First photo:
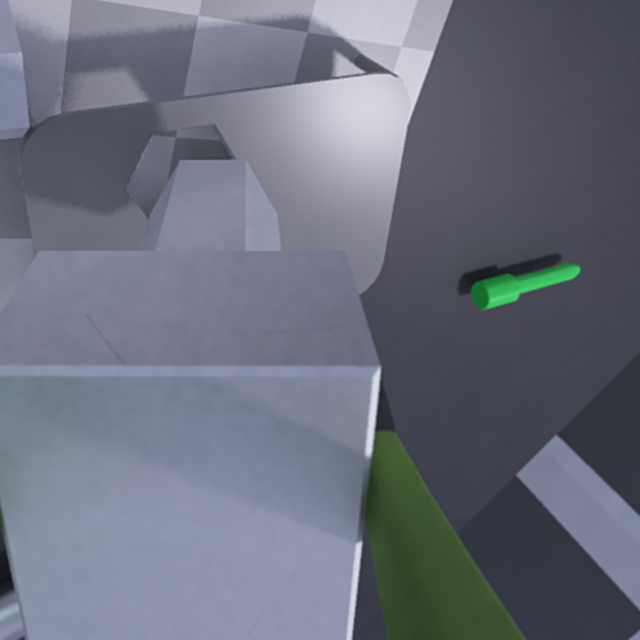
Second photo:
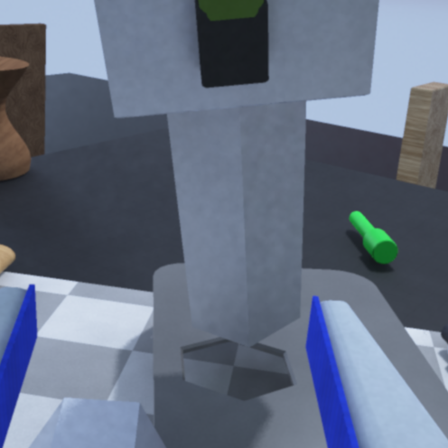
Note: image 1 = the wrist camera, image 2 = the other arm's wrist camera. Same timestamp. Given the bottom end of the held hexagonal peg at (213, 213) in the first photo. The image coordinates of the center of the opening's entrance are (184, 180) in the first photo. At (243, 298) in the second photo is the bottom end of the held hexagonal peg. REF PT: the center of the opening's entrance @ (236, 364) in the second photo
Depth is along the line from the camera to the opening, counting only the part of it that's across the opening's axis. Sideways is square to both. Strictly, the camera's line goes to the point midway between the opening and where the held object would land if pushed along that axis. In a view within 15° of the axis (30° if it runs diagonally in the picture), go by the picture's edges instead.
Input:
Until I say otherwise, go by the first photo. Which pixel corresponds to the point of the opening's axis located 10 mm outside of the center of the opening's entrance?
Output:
(195, 194)

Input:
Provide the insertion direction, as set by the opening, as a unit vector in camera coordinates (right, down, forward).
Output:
[-0.38, -0.58, 0.72]

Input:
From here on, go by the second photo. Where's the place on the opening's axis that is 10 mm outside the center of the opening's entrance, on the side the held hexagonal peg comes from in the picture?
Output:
(239, 337)

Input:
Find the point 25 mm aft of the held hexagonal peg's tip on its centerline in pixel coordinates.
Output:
(240, 243)

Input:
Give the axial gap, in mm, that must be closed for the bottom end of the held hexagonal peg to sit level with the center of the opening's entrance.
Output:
23.7 mm

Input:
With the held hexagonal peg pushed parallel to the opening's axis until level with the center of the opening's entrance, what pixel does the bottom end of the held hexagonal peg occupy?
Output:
(236, 363)

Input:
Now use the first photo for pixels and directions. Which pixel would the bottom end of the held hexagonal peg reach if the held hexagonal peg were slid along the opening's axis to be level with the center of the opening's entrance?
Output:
(187, 180)

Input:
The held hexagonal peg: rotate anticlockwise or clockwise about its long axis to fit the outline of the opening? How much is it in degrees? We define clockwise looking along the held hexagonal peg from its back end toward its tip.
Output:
0°

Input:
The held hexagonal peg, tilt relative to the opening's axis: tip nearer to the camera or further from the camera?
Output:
further

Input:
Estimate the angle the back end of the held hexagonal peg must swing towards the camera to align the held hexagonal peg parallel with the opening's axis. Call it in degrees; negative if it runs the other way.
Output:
-21

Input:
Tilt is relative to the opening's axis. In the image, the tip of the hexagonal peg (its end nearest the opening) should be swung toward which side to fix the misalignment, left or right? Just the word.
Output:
left

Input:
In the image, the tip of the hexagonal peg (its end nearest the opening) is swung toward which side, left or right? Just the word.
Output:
right

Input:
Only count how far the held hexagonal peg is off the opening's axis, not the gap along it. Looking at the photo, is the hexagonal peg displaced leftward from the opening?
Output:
No

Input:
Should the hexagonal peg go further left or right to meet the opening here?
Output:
left
